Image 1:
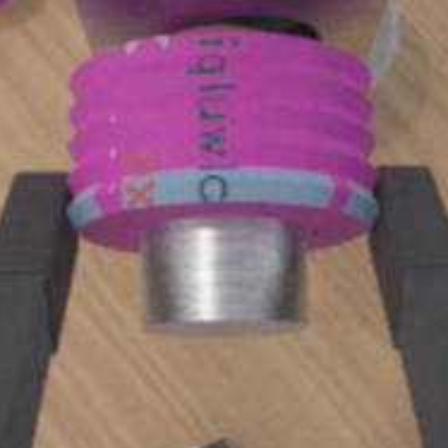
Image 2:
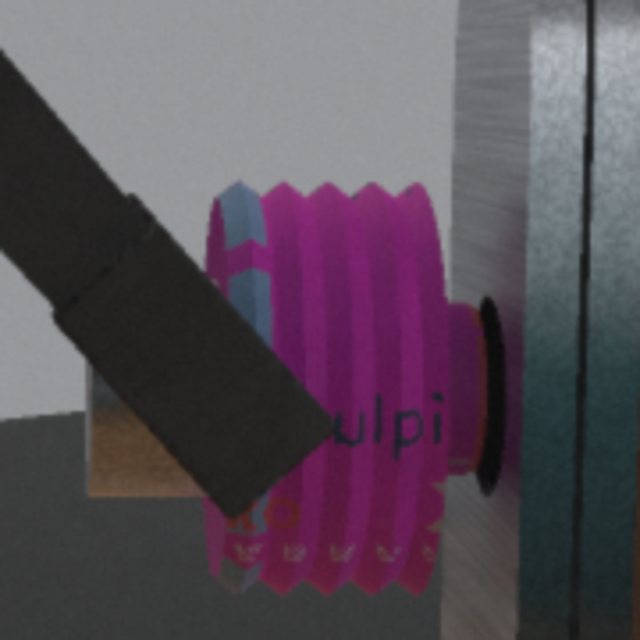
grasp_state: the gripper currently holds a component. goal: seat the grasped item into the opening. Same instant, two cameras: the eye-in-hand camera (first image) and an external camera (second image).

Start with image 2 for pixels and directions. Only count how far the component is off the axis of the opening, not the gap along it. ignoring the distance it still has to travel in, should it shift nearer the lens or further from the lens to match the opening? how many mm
nearer the lens, 4.8 mm
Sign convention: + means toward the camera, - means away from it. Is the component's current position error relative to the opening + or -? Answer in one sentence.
The error is -.
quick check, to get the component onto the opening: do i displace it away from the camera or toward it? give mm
toward the camera, 4.8 mm
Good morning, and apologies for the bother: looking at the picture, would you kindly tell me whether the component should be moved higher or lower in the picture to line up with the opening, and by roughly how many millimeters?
Lower, by 0.9 mm
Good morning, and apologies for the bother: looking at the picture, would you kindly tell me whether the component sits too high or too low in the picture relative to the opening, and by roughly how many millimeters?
Too high, by 0.9 mm
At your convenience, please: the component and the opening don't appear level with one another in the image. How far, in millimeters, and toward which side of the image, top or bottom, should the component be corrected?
Toward the bottom, 0.9 mm
